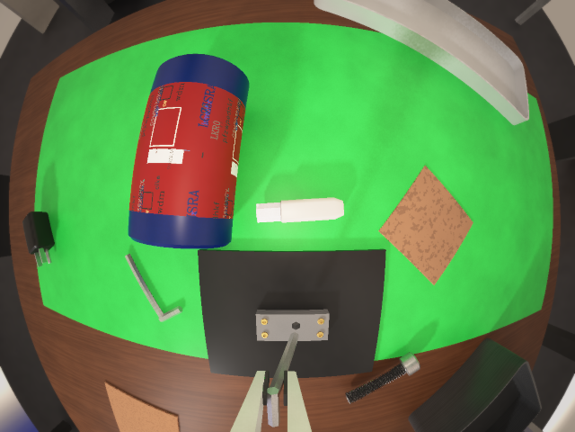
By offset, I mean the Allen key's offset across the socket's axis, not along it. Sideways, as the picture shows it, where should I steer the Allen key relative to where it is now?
Further right

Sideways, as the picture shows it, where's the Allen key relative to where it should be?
Too far left

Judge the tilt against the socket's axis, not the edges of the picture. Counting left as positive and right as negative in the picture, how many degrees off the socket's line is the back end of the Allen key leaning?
11°

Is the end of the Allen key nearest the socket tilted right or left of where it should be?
right

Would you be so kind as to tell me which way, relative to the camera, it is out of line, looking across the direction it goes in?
Away from the camera
